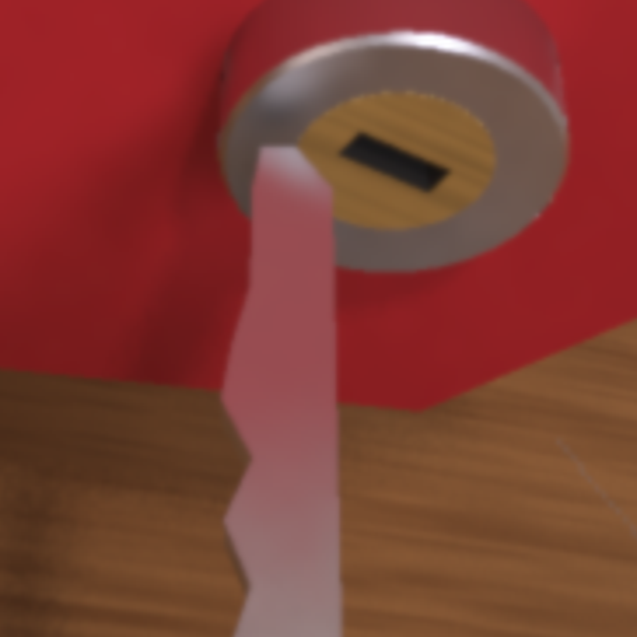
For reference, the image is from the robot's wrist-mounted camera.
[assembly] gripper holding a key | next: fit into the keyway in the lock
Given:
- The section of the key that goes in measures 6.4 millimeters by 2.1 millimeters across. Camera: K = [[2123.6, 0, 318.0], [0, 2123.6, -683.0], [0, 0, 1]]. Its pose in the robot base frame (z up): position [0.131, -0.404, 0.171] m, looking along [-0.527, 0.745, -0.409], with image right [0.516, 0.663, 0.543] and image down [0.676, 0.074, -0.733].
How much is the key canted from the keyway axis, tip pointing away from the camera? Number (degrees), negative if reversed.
0
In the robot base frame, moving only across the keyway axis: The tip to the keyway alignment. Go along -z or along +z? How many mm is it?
+z, 2 mm
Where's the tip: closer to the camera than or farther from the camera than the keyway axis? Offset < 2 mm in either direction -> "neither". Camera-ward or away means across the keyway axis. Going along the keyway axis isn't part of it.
closer
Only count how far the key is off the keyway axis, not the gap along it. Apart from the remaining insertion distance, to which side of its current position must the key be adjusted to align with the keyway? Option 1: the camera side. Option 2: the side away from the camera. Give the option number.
2
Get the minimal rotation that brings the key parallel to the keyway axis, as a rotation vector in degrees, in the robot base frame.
[0, 0, 0]
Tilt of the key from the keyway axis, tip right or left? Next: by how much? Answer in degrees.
0 degrees
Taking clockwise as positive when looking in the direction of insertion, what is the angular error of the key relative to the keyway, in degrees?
-32°
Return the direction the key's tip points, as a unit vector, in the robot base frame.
[-0.80, 0.60, 0.00]
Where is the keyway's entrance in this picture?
[394, 162]
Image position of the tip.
[277, 158]
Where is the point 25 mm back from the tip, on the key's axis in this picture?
[275, 580]
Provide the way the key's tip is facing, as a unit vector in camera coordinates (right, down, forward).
[-0.01, -0.49, 0.87]
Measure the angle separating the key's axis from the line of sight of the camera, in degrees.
51 degrees
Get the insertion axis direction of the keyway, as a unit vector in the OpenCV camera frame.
[-0.01, -0.49, 0.87]
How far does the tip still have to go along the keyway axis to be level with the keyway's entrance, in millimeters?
2 mm
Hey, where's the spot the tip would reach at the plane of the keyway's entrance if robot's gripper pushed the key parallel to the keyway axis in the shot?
[278, 134]
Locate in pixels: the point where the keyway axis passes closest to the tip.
[395, 186]
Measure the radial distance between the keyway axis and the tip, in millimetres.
8 mm
